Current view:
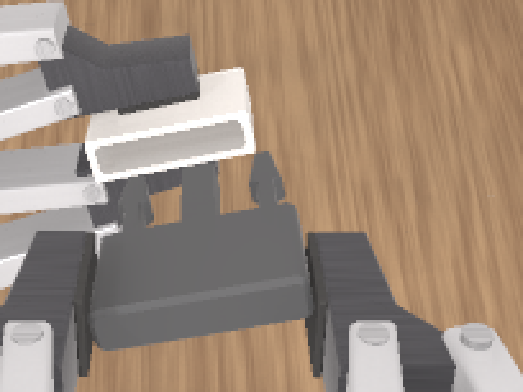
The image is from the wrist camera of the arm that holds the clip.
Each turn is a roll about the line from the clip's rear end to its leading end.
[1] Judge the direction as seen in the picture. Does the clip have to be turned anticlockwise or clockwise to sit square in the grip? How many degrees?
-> Clockwise, 12°

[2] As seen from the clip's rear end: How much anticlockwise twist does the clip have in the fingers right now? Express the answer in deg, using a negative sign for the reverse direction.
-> 12
